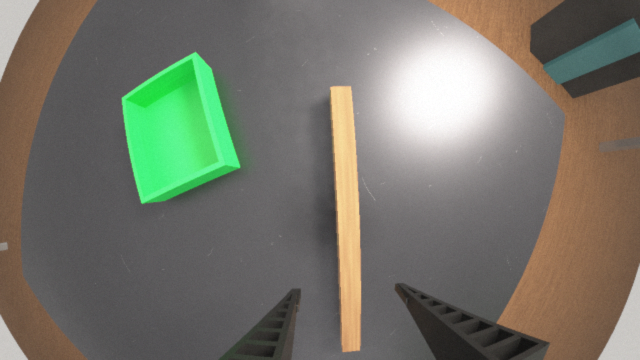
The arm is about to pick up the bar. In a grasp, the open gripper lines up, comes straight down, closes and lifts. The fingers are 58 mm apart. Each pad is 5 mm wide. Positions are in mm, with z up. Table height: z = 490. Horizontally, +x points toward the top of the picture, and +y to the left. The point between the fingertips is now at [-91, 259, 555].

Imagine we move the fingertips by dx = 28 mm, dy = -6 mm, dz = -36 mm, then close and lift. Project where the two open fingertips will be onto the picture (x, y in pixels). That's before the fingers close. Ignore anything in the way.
[311, 234] and [389, 232]

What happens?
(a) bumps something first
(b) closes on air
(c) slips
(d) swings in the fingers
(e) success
b
